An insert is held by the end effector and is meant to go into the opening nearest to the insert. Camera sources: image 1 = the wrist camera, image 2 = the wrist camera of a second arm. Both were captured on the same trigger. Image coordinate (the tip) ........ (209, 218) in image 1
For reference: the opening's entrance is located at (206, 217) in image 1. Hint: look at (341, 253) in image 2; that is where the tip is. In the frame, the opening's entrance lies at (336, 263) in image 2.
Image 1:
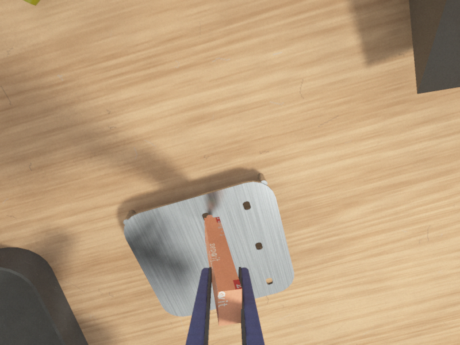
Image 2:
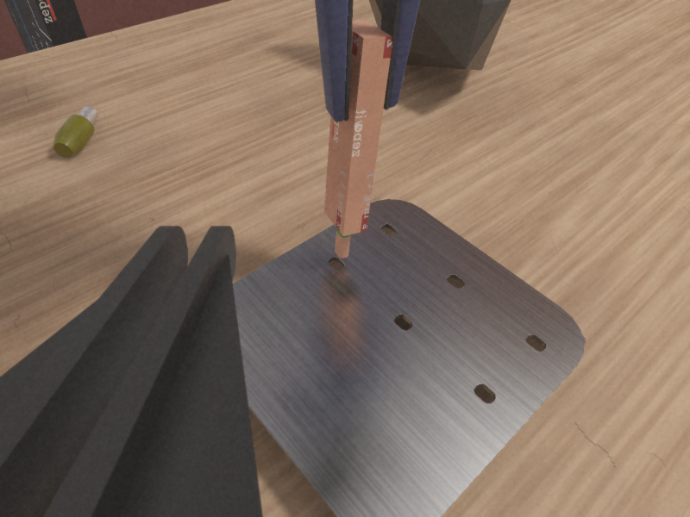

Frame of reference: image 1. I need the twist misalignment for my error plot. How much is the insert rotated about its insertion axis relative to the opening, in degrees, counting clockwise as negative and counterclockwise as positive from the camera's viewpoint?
-16°

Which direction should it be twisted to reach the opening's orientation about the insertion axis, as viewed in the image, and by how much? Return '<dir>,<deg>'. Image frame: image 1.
counterclockwise,16

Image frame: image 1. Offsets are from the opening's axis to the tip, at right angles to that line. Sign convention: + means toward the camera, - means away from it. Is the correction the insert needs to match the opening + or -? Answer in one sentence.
The correction is -.

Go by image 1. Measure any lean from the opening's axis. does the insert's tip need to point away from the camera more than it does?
no

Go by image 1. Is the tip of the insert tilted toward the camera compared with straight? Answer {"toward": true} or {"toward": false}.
{"toward": false}

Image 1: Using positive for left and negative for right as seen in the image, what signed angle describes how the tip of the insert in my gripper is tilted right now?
6°

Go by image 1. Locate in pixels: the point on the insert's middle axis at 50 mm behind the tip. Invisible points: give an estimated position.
(219, 261)

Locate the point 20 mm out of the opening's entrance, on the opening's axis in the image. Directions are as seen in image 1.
(205, 234)

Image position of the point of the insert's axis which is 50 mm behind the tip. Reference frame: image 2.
(353, 133)

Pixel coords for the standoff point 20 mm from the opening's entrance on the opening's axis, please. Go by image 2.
(337, 226)

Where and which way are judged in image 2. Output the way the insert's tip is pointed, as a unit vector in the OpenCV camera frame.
[-0.09, 0.77, 0.63]

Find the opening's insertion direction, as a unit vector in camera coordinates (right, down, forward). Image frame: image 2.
[-0.04, 0.67, 0.74]

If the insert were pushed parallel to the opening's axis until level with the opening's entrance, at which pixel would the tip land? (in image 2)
(341, 259)

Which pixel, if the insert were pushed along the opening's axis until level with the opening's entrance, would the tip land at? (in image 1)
(209, 215)

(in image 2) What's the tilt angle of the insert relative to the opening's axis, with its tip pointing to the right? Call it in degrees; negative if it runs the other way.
-2

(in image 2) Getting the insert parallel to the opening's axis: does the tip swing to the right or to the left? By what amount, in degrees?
right, 2 degrees
